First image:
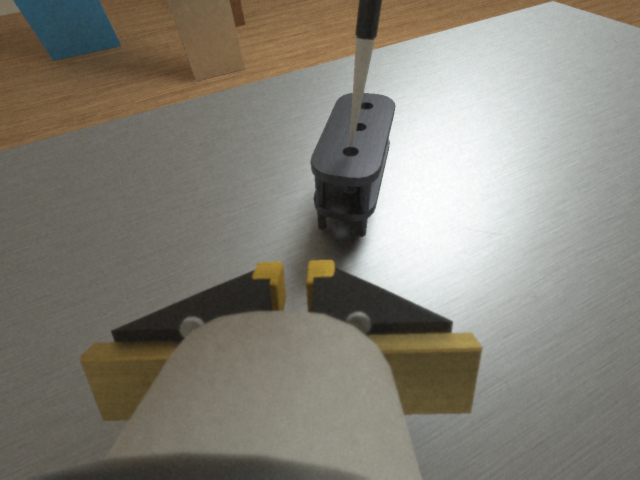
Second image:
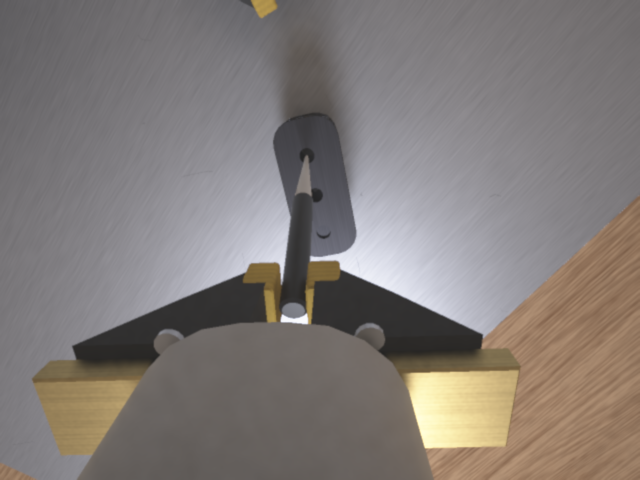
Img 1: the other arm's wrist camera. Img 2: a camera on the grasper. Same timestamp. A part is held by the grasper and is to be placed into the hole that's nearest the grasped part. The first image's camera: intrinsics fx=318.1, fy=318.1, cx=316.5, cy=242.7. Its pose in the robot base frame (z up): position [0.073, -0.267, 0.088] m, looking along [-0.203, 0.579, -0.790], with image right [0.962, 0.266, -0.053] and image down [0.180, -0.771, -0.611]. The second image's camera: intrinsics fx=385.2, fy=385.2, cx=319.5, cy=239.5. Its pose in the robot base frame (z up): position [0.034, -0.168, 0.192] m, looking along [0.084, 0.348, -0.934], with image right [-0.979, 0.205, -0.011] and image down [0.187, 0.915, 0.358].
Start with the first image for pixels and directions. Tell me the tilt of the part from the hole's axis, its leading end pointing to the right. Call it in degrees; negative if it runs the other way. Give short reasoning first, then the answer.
Leading end at [350, 146]
50 mm back along its center line: [368, 18]
If it were straight, that would be at [355, 25]
The difference has a component of 12.9 px to the right
At about 2.77 px/mm, that's 12.9 / 2.77 = 4.7 mm
Its tail end leans asin(4.7 / 50) = 5° that way, so its leading end points to the left
Final answer: -5
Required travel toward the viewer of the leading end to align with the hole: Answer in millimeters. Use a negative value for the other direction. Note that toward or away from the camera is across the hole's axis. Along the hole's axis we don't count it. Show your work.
Leading end at [350, 146], hole at [350, 151]
Gap along the axis ≈ 2.8 mm
Pushed straight in, it lands at [350, 151]
Its miss has a component of 0.2 px away from the viewer
Scale that way ≈ 1.28 px/mm
Offset = 0.2 / 1.28 = 0.2 mm
Final answer: +0.2
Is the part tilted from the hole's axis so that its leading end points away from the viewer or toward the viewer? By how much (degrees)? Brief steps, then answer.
If it were straight, the part would be seen about 55° from end-on
It's seen about 69° from end-on
Its tail end leans 69 - 55 = 14° away from the viewer, so its leading end points toward the viewer
Final answer: Toward, 14°
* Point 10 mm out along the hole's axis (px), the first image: [351, 133]
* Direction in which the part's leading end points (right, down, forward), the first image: [-0.06, 0.78, 0.63]
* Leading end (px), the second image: [306, 156]
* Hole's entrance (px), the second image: [306, 155]
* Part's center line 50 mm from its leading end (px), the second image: [302, 208]
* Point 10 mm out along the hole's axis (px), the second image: [306, 159]
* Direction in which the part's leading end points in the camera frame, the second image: [0.01, -0.59, 0.81]
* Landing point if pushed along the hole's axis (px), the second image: [306, 156]
